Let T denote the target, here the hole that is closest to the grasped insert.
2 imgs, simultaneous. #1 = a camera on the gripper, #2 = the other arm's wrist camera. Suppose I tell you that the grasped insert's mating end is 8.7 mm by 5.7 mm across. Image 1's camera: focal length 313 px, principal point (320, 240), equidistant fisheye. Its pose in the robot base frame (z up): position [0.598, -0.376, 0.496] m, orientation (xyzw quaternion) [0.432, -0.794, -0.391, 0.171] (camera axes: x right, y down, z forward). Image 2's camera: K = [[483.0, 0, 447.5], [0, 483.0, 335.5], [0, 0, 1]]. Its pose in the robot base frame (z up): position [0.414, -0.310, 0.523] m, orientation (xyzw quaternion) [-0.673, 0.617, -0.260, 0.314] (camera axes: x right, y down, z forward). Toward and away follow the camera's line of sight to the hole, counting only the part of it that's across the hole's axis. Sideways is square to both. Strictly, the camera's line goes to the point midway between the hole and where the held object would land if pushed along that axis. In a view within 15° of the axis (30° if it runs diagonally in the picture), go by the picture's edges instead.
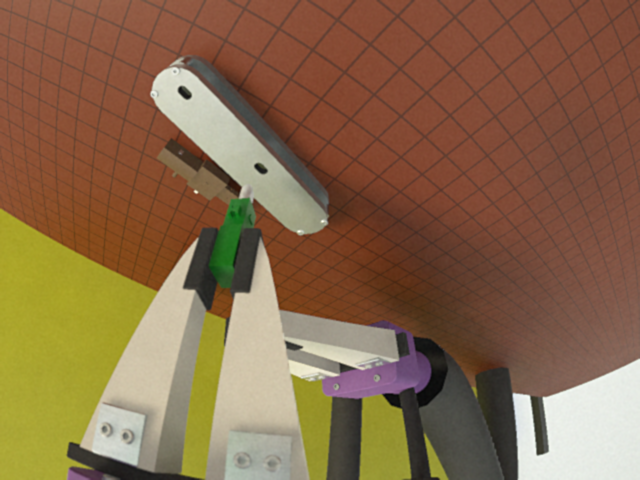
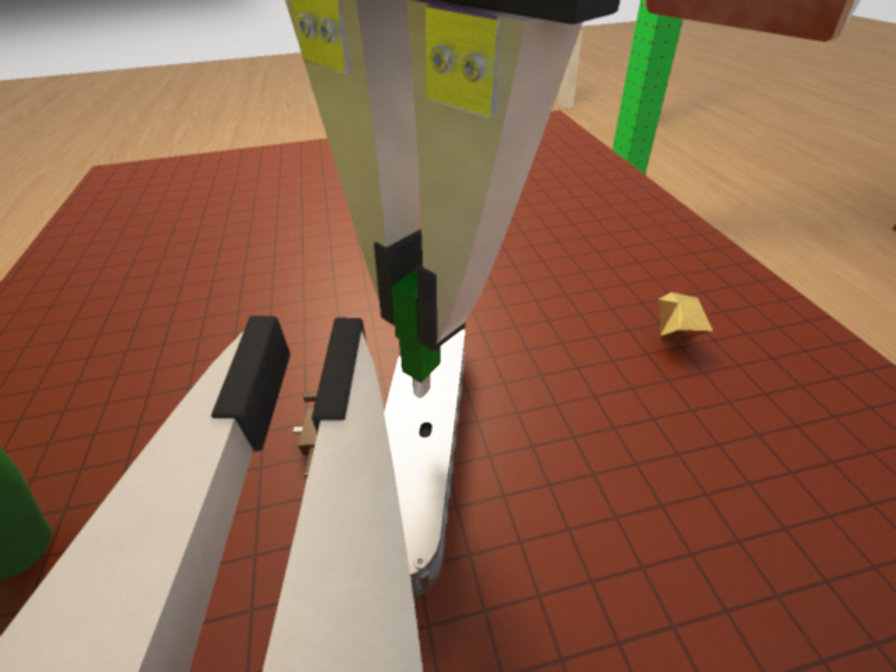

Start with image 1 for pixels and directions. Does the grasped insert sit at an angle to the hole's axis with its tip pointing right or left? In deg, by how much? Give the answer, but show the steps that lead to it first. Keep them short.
Tip at (248, 188)
50 mm back along its center line: (228, 268)
If it were straight, that would be at (223, 270)
The difference has a component of 4.5 px right
At about 2.43 px/mm, that's 4.5 / 2.43 = 1.9 mm
Its tail end leans asin(1.9 / 50) = 2° that way, so its tip points left
=> left, 2°
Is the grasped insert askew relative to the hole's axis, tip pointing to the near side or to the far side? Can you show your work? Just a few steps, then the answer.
If it were straight, the grasped insert would be seen about 44° from end-on
It's seen about 41° from end-on
Its tail end leans 44 - 41 = 3° to the near side, so its tip points to the far side
=> far side
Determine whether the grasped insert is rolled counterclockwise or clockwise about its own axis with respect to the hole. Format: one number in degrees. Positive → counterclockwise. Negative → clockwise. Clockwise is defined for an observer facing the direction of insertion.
-30
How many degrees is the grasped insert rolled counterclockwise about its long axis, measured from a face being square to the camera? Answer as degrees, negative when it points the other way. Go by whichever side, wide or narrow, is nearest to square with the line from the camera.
26
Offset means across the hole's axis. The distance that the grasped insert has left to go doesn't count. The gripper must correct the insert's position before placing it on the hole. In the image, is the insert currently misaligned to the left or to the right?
To the left
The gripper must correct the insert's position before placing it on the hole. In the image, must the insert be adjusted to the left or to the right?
To the right
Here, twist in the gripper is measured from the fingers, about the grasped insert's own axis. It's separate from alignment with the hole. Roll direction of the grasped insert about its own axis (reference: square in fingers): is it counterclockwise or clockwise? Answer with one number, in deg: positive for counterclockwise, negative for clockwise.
6
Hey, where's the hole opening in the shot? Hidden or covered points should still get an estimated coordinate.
(260, 168)
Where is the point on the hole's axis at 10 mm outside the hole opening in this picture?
(257, 179)
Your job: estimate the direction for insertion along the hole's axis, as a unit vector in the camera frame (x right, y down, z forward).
[0.07, -0.77, 0.64]
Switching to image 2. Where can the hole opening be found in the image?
(425, 429)
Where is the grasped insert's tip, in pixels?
(421, 393)
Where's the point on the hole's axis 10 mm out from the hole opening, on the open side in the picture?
(423, 414)
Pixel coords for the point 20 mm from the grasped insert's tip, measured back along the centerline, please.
(421, 357)
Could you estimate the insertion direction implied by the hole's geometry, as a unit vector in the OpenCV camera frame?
[0.04, 0.74, 0.67]
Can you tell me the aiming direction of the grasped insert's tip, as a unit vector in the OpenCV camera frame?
[-0.02, 0.74, 0.68]
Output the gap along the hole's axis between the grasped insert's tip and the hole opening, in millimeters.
19.5 mm
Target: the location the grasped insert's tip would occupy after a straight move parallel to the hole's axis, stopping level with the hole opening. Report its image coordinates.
(425, 424)
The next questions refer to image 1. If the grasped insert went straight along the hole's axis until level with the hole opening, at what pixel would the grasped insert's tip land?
(256, 165)
